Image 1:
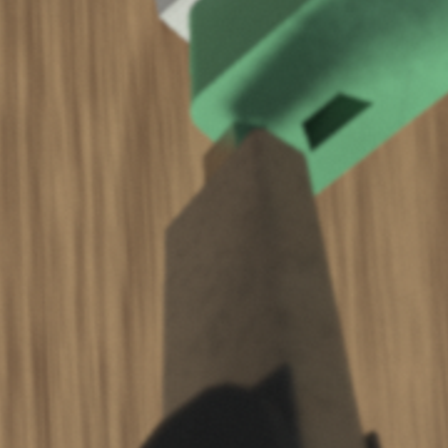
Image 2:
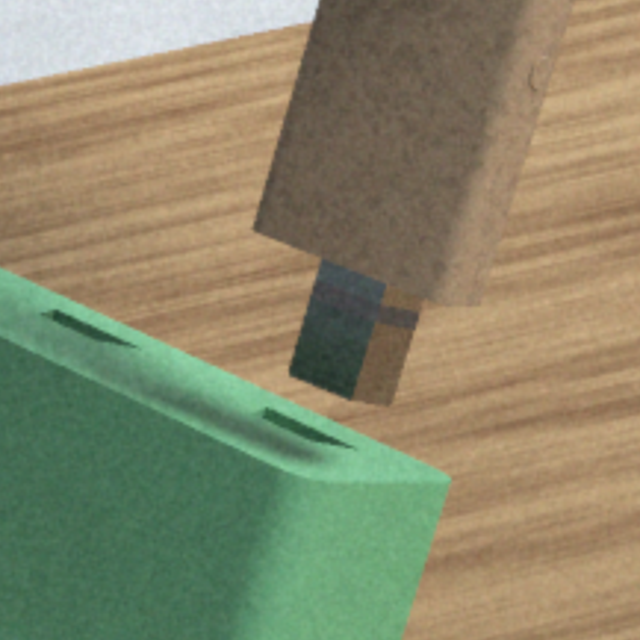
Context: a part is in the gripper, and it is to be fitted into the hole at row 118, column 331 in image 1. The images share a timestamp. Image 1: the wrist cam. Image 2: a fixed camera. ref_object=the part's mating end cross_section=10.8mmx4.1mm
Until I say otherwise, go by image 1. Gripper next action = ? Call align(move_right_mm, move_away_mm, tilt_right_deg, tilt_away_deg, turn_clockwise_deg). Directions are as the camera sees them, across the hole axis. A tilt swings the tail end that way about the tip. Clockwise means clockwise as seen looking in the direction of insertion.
align(14.5, 3.3, 0, 0, 9)
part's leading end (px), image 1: (229, 145)
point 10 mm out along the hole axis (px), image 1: (341, 159)
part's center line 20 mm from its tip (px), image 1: (238, 242)
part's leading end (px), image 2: (329, 387)
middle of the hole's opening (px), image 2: (297, 427)
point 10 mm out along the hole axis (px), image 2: (327, 328)
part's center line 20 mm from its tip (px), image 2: (393, 176)
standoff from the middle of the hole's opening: 7.4 mm
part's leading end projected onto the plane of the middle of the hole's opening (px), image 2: (306, 464)
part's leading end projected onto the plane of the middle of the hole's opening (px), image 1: (227, 115)
